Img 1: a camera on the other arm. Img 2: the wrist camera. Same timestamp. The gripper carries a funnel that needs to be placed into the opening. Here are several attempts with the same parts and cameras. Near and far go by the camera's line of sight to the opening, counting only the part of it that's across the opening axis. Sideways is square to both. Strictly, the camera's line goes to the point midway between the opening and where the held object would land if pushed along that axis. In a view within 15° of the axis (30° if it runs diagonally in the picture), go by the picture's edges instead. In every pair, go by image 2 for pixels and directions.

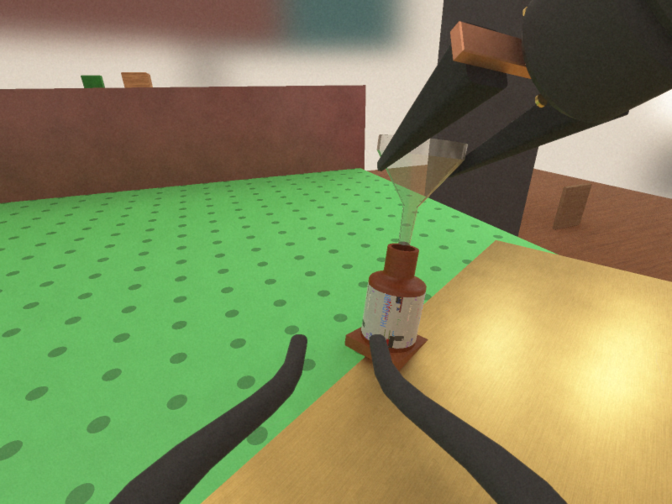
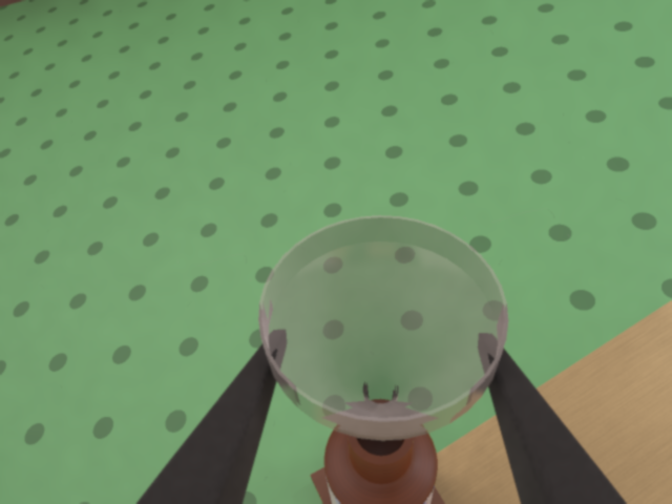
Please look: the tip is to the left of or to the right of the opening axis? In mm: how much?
0.0 mm

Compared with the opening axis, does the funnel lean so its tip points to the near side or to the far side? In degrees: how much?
0°

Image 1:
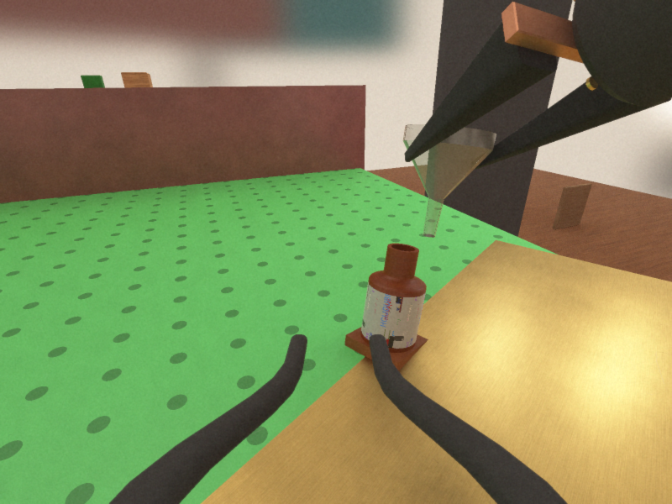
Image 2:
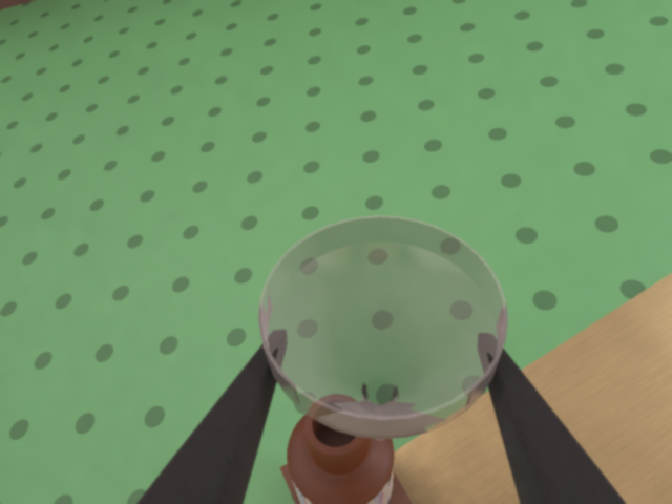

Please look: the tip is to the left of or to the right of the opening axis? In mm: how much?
15.6 mm right

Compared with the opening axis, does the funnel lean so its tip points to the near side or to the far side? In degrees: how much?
1° to the near side

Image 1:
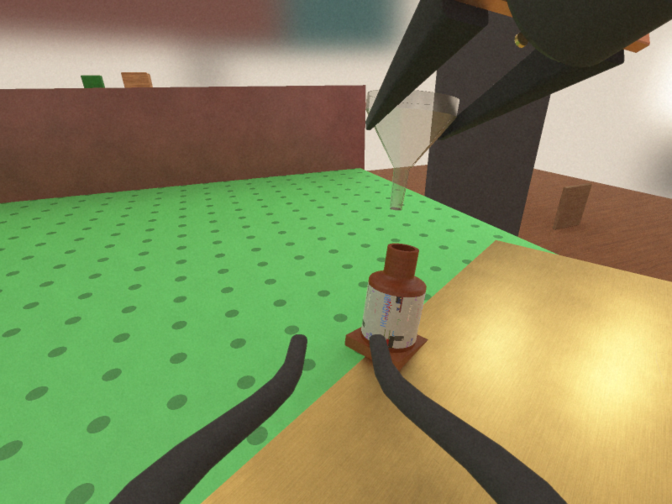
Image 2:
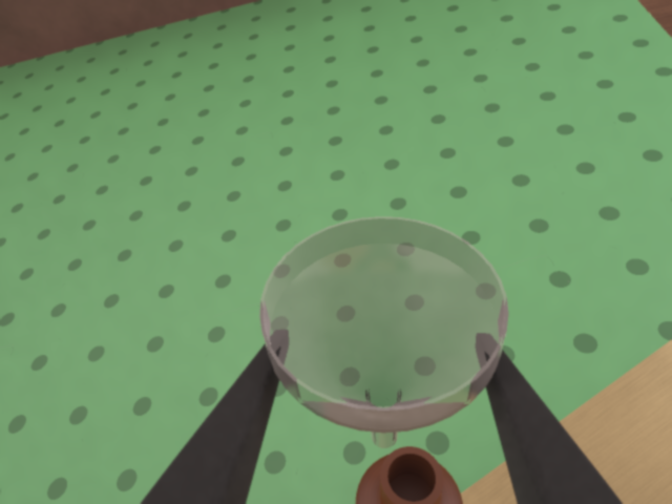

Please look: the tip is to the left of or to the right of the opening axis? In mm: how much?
10.6 mm left

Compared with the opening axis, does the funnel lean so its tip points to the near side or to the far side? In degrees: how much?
0°

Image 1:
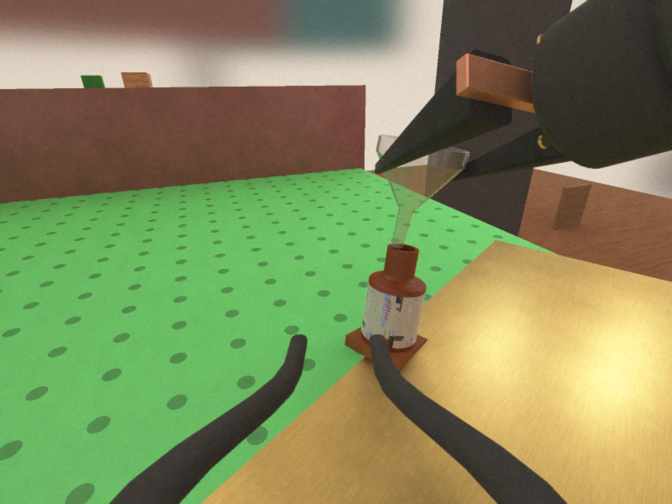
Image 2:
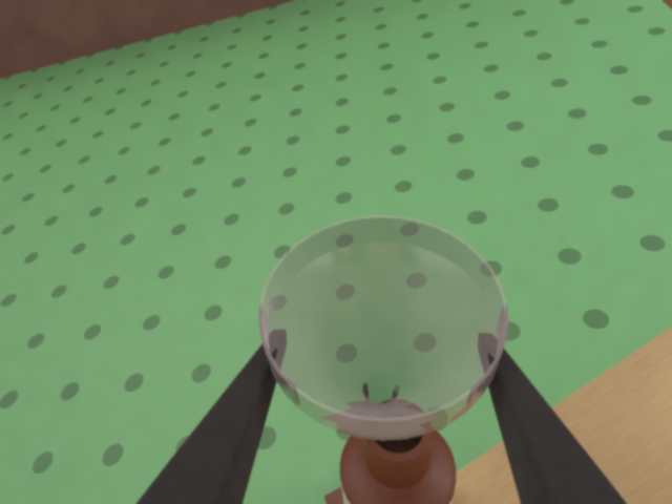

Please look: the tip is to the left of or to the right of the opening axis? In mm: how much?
5.9 mm left

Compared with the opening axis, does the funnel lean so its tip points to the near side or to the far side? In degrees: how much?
7° to the far side

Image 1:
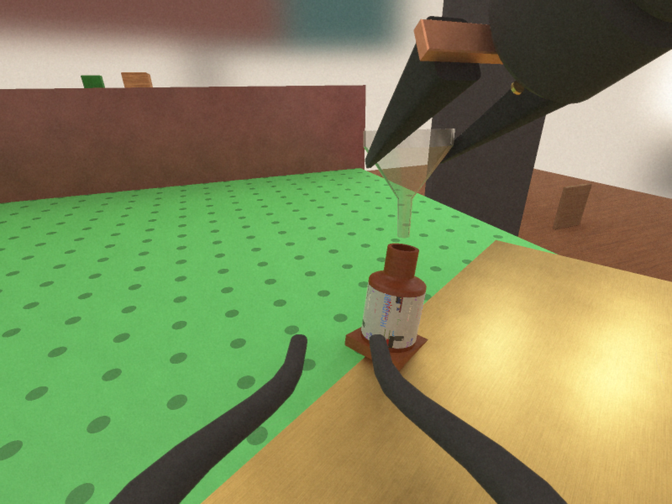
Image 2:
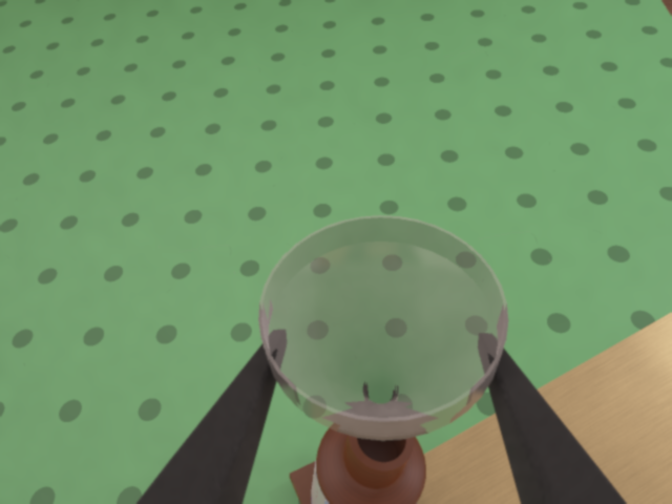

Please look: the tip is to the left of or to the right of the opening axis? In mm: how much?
1.6 mm left

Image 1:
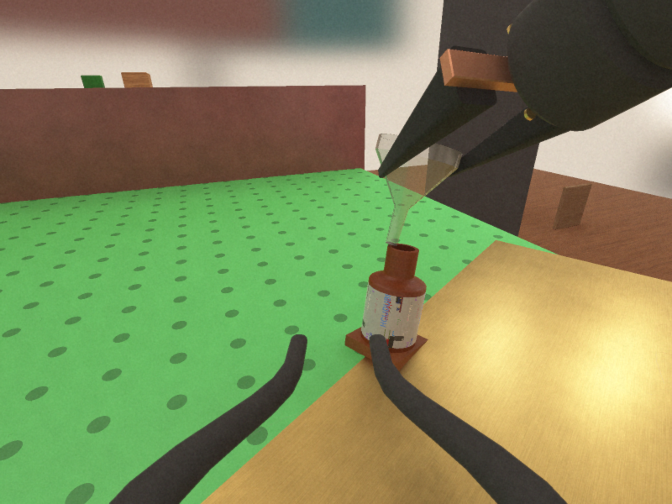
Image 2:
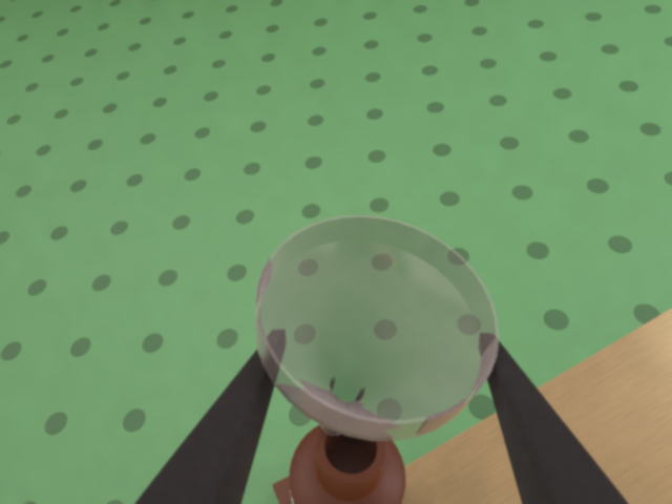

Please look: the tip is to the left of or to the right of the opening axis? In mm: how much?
6.8 mm left
